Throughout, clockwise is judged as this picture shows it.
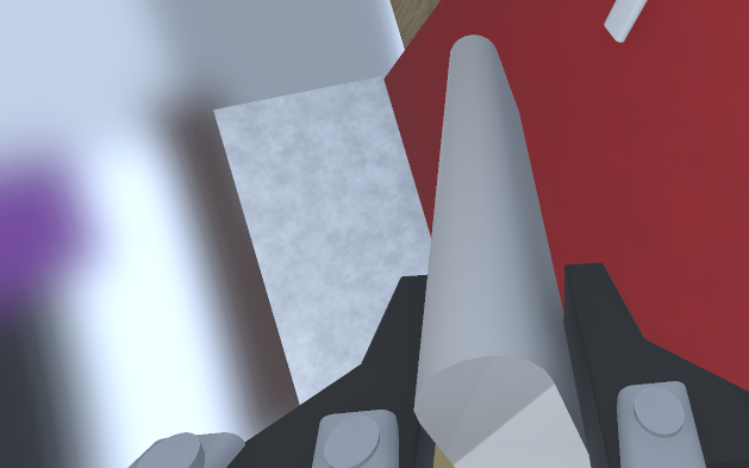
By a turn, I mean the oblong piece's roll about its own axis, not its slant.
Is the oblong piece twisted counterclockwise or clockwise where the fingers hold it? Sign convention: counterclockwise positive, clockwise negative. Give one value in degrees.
17
